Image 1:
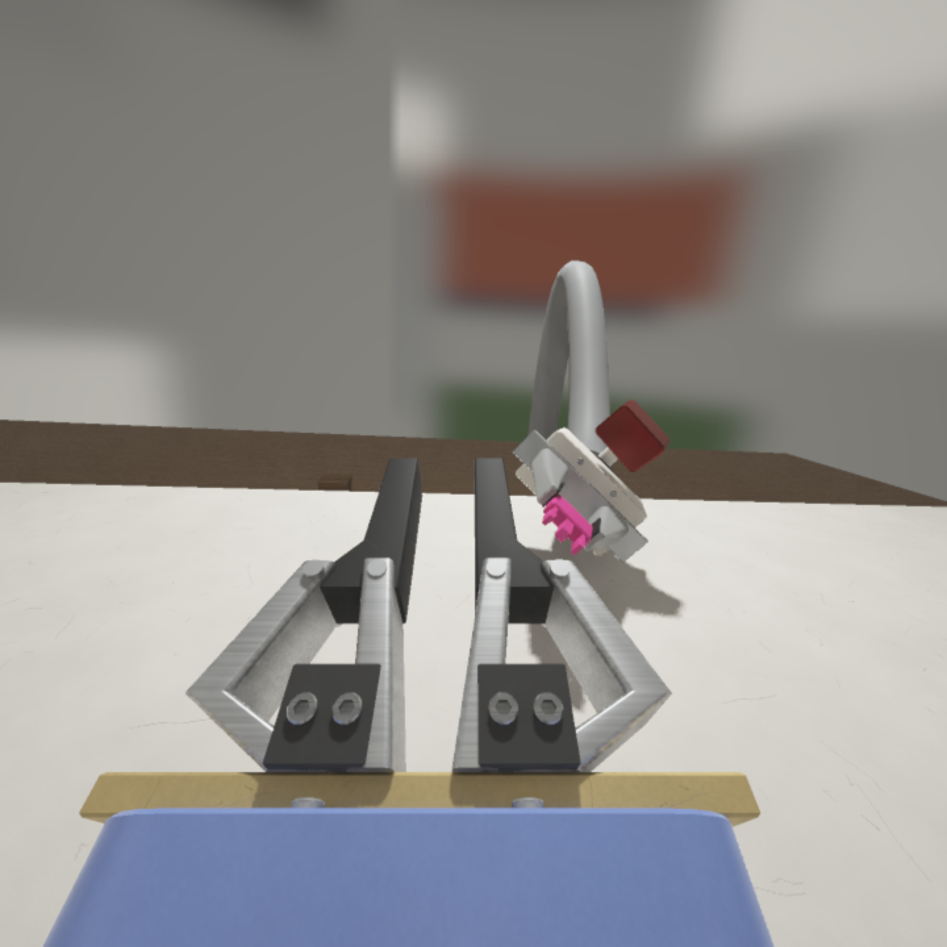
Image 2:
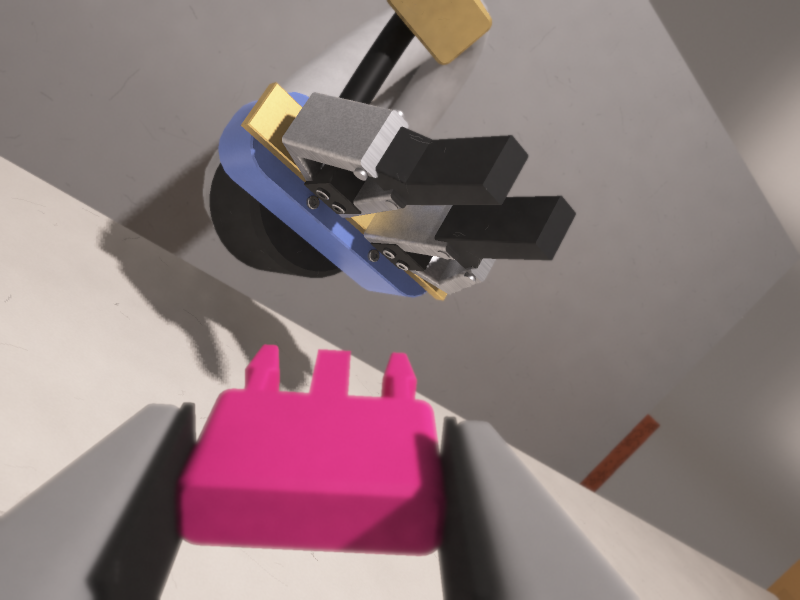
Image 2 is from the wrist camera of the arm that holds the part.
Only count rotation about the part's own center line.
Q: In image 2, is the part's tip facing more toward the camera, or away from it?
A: away

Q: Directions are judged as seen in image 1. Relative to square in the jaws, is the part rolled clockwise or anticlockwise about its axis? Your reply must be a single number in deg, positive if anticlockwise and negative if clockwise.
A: 0
